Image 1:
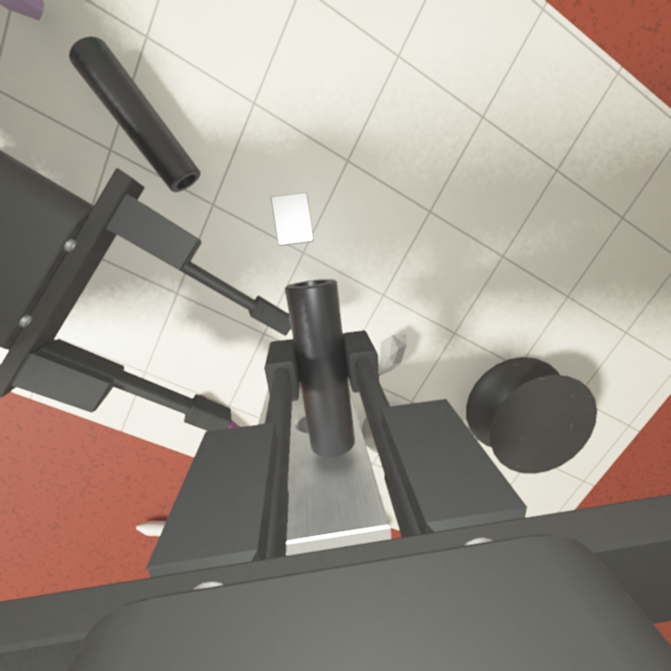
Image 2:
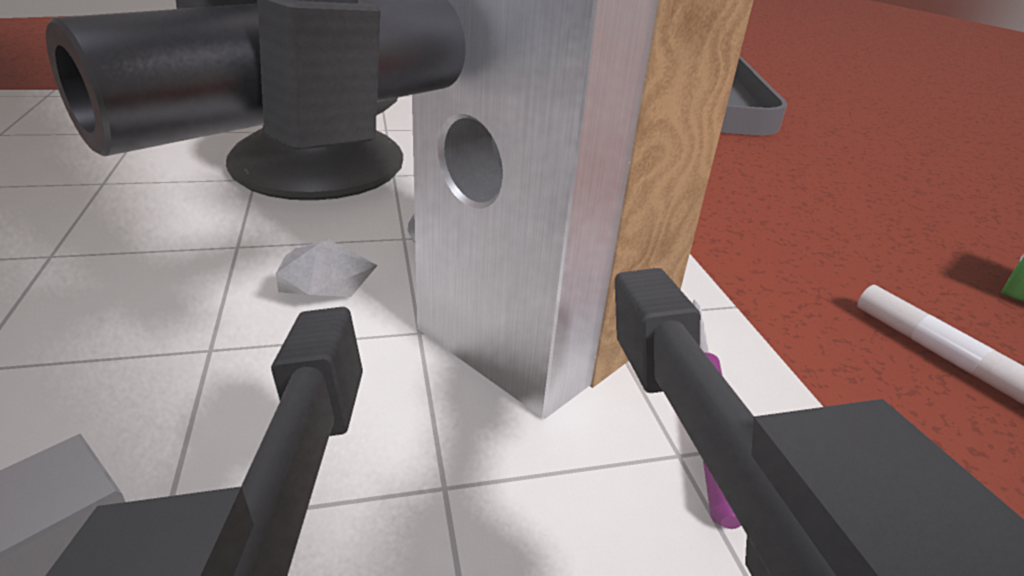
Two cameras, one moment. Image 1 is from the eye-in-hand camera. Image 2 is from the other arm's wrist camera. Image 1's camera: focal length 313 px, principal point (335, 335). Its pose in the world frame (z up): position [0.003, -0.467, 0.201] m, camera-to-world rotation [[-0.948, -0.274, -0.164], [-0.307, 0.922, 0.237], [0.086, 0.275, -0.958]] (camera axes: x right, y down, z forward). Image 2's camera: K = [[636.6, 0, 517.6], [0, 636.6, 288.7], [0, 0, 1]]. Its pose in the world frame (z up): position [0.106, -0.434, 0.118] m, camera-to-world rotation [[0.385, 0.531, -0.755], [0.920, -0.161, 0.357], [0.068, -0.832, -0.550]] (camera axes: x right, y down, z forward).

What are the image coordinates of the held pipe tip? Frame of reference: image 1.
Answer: (332, 441)

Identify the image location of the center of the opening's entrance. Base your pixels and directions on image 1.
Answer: (316, 420)

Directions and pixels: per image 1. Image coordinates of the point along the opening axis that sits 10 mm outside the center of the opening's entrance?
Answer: (313, 402)

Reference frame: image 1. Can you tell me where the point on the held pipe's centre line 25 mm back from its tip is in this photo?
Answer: (325, 388)

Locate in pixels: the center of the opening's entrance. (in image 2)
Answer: (468, 162)

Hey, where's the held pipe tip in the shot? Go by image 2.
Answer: (434, 41)

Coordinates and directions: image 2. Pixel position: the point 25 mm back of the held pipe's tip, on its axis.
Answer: (331, 55)

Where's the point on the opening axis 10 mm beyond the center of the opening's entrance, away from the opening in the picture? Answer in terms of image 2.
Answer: (435, 173)

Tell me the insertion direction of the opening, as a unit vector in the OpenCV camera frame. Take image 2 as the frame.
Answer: [0.69, -0.36, 0.63]

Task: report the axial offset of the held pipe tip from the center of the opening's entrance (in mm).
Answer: 4.4

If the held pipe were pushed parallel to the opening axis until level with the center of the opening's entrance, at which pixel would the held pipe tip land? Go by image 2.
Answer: (450, 39)

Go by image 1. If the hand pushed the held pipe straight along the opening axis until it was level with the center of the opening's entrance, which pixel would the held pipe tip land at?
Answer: (333, 450)

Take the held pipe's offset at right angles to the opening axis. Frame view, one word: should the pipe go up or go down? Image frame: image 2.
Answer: down

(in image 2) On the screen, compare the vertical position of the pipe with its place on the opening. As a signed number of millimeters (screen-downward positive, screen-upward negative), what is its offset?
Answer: -26.4 mm

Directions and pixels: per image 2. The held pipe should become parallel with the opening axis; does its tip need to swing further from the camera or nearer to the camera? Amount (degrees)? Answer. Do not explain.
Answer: 1° nearer

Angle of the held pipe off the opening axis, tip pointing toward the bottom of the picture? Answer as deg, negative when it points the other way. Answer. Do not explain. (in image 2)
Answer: +1

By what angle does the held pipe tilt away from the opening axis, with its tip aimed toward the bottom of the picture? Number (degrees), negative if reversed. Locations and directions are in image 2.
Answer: +1

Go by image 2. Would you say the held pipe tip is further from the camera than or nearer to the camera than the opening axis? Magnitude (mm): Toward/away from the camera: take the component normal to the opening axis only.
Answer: 3.8 mm nearer

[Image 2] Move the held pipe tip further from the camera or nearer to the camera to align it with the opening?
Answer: Further

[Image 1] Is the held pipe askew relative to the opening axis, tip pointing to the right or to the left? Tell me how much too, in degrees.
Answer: 1° right

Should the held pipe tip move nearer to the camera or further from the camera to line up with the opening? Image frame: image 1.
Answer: Further
